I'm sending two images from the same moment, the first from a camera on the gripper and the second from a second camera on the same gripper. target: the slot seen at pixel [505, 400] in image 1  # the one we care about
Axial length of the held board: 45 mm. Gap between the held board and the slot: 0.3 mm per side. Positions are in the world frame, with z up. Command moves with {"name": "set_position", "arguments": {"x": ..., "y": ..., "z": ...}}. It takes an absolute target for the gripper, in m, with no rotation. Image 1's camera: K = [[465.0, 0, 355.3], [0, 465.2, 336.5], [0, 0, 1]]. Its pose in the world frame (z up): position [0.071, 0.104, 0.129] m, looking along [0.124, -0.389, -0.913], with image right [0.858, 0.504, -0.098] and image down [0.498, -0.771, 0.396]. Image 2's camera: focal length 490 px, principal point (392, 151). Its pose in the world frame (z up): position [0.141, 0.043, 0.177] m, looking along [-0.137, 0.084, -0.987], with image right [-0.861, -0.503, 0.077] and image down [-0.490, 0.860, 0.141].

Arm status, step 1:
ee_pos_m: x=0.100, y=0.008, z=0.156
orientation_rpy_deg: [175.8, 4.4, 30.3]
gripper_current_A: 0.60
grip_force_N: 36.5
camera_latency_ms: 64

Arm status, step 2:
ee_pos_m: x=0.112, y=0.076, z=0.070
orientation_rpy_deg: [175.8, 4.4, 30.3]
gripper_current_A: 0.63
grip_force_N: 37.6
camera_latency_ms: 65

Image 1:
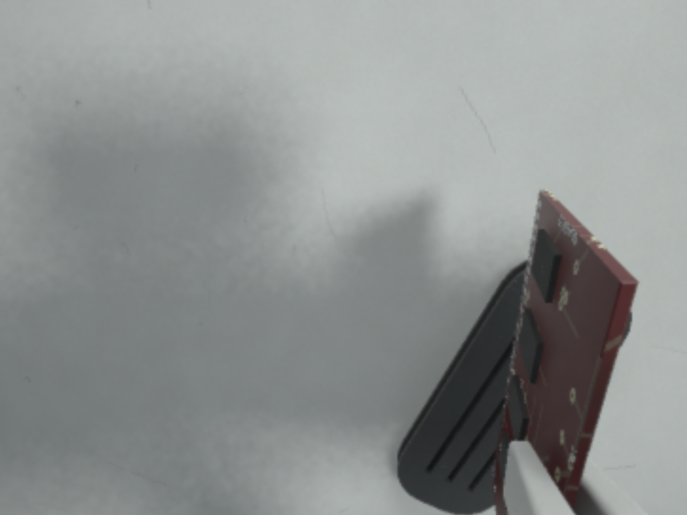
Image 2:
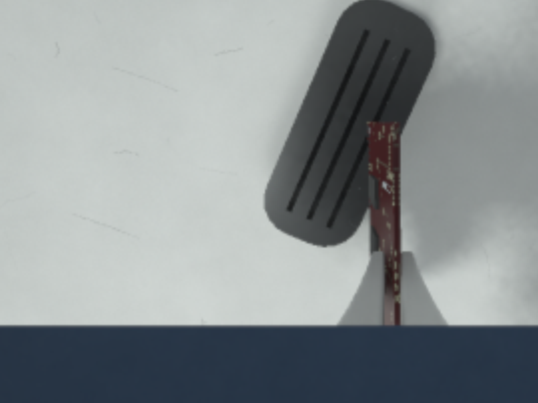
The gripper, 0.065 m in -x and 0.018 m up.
{"name": "set_position", "arguments": {"x": 0.047, "y": 0.076, "z": 0.088}}

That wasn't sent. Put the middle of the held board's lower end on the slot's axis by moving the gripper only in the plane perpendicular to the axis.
{"name": "set_position", "arguments": {"x": 0.133, "y": 0.055, "z": 0.070}}
